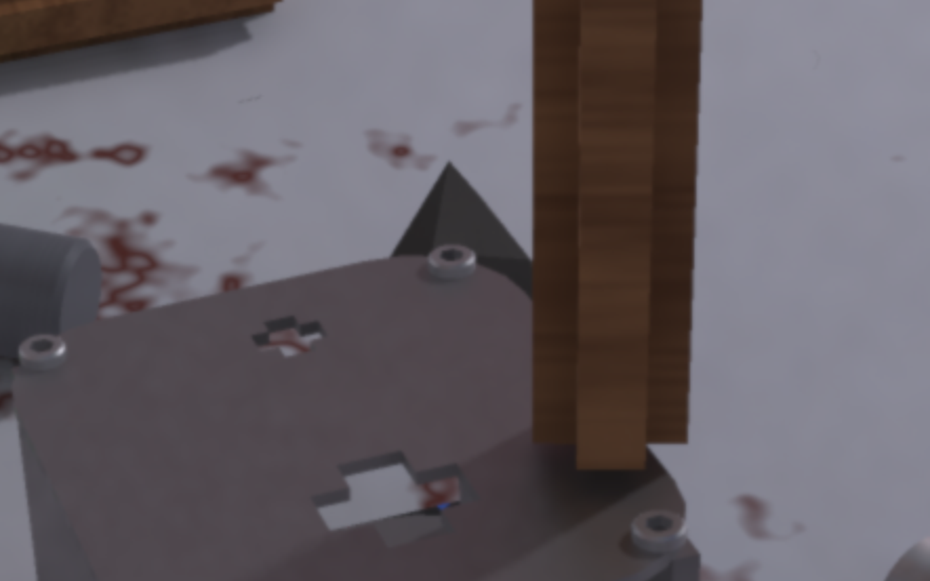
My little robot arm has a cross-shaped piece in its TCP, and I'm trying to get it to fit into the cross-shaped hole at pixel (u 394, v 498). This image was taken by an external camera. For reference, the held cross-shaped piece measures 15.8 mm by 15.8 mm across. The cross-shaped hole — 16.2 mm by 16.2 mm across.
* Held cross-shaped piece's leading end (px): (609, 424)
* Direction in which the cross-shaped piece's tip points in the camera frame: [0.11, 0.83, 0.55]
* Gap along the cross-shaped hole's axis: 2.6 mm
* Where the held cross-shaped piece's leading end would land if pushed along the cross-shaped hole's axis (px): (609, 444)
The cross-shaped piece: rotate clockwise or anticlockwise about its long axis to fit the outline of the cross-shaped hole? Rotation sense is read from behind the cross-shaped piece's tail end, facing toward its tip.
Anticlockwise
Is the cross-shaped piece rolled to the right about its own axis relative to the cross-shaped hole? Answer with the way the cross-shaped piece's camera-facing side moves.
No
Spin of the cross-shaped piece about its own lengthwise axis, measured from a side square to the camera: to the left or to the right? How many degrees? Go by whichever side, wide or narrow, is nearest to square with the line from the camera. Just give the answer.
Right, 2°
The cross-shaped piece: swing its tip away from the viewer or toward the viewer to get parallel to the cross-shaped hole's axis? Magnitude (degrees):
Toward, 3°
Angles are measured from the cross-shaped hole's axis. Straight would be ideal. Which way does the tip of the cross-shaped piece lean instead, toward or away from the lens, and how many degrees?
Away from the lens, 3°
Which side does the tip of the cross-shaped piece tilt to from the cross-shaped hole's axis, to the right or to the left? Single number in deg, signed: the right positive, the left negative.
-1
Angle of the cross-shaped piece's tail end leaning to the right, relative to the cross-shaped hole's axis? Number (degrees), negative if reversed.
1
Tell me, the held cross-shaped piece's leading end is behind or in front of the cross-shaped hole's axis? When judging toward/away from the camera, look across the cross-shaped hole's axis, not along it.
Behind
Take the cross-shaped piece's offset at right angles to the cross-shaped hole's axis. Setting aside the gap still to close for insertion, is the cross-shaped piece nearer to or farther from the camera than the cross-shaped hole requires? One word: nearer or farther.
farther
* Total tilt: 3°
